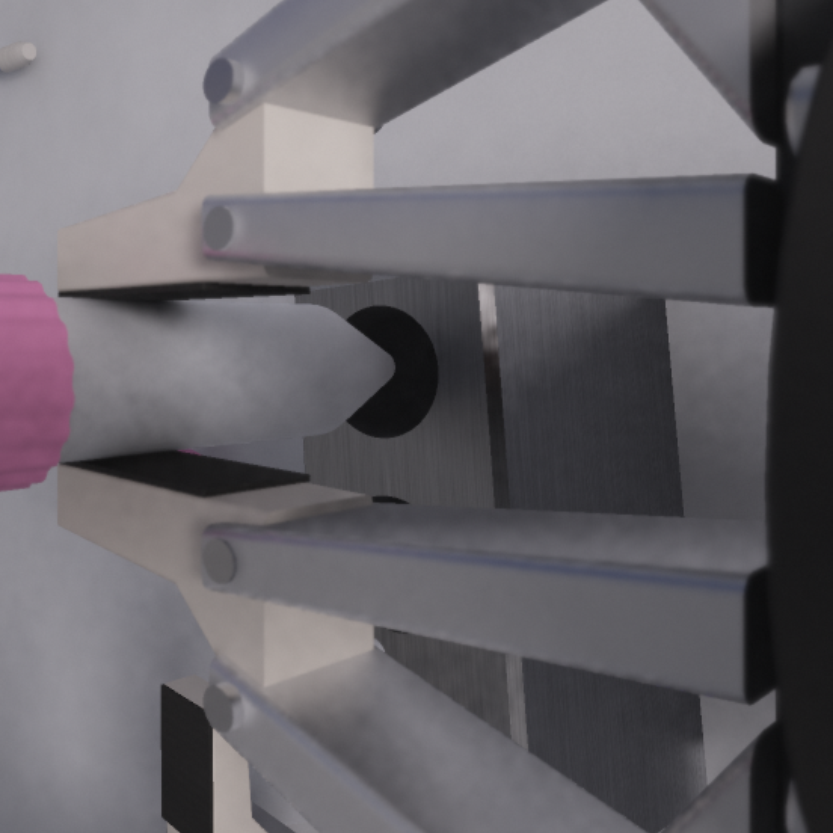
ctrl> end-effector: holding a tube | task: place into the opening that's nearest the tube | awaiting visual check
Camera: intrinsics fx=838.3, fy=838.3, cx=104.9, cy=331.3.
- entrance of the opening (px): (378,371)
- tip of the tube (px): (382,366)
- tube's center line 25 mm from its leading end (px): (287,370)
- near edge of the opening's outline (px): (438,369)
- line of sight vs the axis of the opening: 37°
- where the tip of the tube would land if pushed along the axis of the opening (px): (382,366)
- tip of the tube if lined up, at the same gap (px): (378,371)
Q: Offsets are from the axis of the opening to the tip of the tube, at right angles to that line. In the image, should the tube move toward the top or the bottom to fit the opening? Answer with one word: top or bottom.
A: bottom
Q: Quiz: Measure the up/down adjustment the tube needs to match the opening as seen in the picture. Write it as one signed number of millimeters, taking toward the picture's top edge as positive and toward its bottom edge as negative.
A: -0.9 mm
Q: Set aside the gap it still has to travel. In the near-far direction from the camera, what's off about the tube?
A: It's too near the camera.
